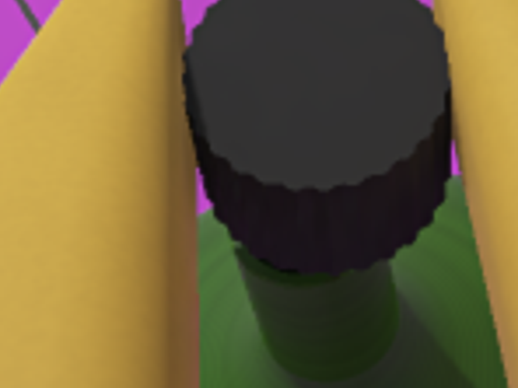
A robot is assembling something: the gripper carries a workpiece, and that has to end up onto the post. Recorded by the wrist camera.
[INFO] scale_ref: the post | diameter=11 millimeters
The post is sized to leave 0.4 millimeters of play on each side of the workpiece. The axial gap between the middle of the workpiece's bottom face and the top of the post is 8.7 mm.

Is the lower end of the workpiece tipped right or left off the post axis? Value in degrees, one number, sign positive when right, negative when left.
-3
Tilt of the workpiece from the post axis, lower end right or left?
left
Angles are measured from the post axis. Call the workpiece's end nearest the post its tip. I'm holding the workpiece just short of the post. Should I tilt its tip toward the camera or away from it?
Toward the camera.
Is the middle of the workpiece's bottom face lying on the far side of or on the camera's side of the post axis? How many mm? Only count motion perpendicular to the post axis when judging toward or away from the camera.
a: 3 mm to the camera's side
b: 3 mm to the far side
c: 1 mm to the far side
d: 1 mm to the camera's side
d
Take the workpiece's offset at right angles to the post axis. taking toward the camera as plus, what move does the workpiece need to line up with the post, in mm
-1 mm
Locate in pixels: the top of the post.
[302, 217]
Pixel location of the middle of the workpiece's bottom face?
[325, 160]
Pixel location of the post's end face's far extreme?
[287, 154]
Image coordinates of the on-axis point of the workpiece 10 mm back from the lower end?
[316, 84]
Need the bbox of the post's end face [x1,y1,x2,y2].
[227, 152, 378, 286]
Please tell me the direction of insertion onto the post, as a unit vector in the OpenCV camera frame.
[0.18, 0.63, 0.76]
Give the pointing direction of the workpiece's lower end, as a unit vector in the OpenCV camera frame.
[0.11, 0.59, 0.80]
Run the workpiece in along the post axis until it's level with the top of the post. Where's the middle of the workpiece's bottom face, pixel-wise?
[341, 224]
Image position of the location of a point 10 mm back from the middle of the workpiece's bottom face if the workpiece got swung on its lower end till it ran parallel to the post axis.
[306, 77]
